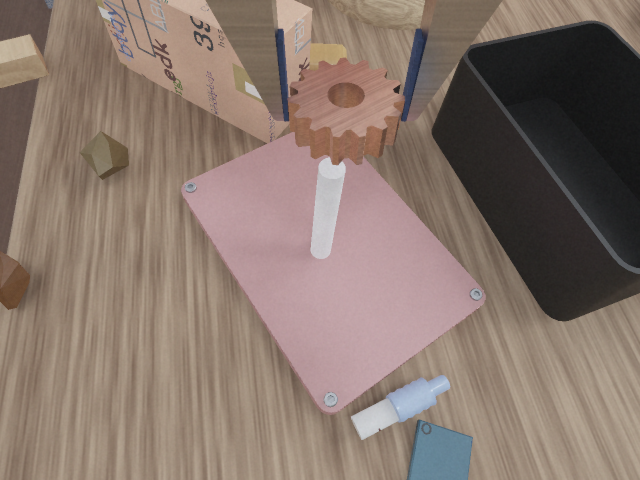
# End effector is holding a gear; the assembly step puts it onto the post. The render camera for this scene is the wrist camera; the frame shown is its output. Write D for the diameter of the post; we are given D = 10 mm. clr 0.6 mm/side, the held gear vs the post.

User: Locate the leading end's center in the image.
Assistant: (344,124)
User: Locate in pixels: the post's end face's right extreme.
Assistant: (345,170)
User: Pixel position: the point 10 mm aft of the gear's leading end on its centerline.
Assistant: (345,99)
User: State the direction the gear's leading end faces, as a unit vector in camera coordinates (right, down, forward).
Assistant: [0.00, 0.52, 0.85]
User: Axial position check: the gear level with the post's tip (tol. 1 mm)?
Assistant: No
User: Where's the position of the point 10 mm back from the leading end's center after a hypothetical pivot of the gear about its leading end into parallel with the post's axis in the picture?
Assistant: (347,100)
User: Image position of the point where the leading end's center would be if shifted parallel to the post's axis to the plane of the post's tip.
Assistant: (337,166)
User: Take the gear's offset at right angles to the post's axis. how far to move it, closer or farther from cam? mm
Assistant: closer, 1 mm
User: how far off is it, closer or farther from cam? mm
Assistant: farther, 1 mm
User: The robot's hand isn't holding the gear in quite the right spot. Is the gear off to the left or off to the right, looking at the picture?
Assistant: It's off to the right.
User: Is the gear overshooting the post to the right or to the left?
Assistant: right
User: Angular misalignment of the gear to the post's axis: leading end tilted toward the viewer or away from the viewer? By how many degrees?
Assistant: Toward, 2°
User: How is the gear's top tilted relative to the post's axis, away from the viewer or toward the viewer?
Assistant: Away
